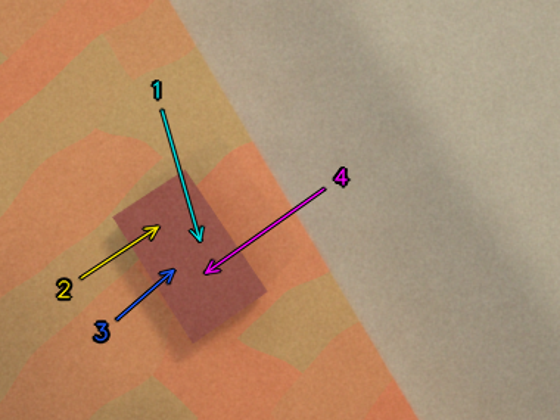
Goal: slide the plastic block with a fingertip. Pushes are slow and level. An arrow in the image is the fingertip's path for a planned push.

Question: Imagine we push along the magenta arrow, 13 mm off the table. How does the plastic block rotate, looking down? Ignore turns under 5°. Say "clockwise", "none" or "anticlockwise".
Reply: clockwise
